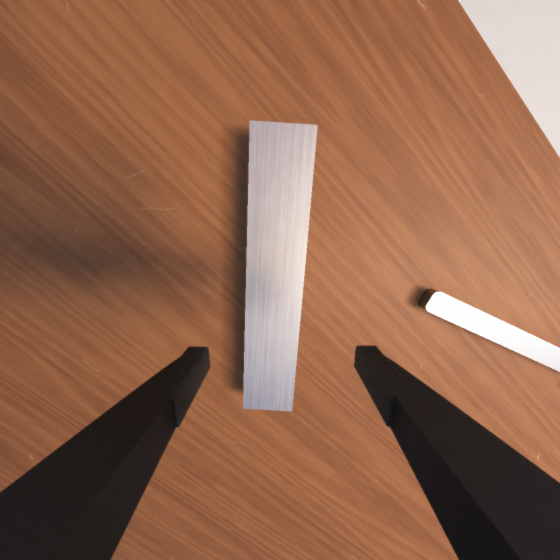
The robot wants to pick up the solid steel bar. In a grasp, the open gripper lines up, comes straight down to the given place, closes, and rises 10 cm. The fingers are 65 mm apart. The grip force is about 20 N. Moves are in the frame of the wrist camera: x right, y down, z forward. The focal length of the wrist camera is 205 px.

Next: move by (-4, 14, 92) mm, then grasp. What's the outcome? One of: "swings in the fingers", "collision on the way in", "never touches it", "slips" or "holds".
swings in the fingers

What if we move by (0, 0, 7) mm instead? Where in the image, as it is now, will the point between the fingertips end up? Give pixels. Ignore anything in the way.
(281, 352)

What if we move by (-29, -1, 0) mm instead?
(217, 355)

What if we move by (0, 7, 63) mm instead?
(281, 335)

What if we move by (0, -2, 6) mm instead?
(281, 347)
